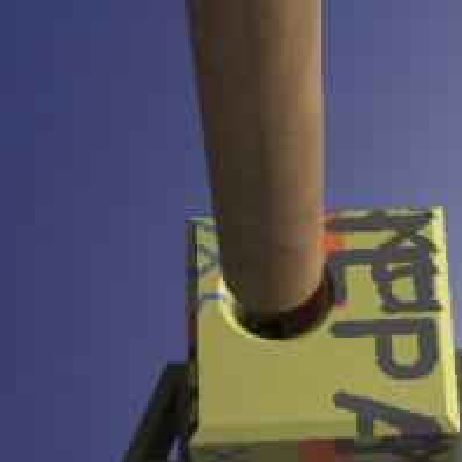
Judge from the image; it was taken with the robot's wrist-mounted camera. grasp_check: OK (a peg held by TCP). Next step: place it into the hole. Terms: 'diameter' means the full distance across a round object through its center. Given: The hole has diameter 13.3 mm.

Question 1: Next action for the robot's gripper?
Tilt the peg's tail end 4 deg further from the camera, pivoting on its tip. Move the peg 6.8 mm further from the camera. Then guide it straight in.
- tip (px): (271, 267)
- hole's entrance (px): (276, 292)
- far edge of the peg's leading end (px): (267, 222)
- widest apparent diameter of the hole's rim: 97 px
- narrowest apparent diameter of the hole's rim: 82 px
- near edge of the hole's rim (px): (280, 334)
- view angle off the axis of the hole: 34 deg
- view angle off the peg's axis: 31 deg
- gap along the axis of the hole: 15.5 mm
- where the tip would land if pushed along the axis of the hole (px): (278, 335)
